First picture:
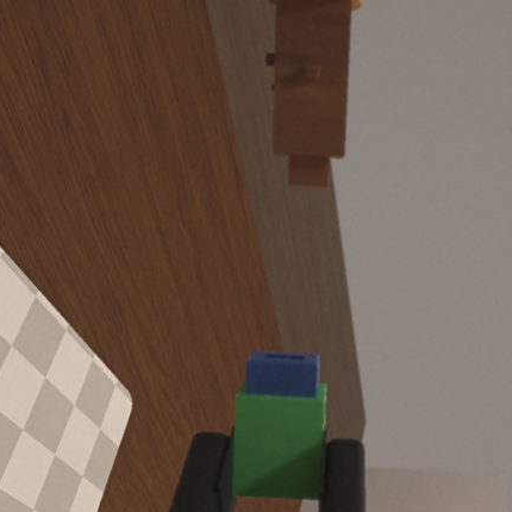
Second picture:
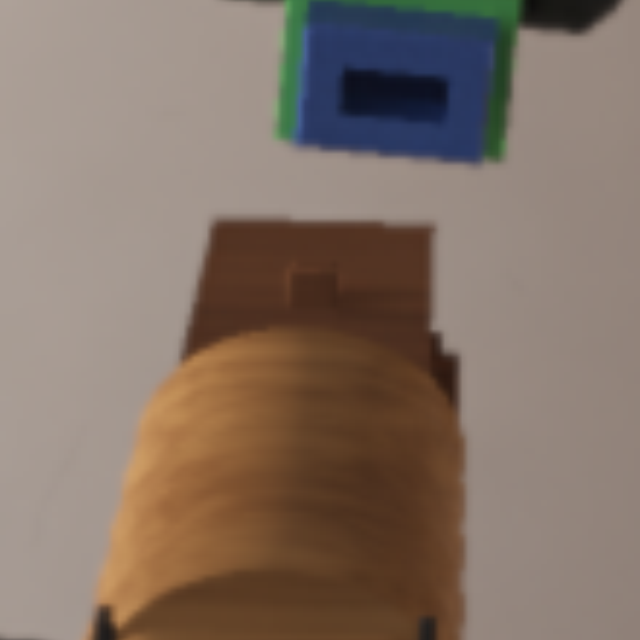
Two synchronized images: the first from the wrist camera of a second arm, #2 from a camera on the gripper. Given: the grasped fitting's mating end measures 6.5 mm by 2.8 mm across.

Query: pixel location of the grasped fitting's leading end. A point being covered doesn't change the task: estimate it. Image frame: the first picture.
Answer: (307, 186)
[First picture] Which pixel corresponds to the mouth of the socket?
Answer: (284, 356)
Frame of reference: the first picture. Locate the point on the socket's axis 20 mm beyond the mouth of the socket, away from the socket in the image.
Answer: (289, 242)
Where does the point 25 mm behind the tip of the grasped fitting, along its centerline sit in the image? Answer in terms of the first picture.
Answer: (313, 25)
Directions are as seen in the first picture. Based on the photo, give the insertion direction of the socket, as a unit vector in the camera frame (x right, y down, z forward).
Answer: [-0.06, 0.98, 0.19]
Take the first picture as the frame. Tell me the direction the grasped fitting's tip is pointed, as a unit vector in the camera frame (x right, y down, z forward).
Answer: [-0.05, 0.98, 0.20]
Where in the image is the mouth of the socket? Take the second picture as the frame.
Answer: (394, 96)
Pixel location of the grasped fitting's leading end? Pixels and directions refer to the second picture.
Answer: (327, 250)
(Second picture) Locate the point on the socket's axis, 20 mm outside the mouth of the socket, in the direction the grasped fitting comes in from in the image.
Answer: (382, 197)
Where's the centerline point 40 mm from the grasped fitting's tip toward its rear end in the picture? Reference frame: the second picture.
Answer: (287, 561)
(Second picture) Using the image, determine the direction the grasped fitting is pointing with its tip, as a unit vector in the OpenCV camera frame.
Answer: [-0.09, -0.31, 0.95]
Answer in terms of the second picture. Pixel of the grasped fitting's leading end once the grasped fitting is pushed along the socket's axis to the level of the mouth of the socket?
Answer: (352, 93)
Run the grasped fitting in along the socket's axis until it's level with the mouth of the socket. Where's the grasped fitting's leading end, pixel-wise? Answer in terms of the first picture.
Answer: (299, 357)
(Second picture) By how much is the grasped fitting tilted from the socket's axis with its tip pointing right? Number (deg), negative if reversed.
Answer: -1
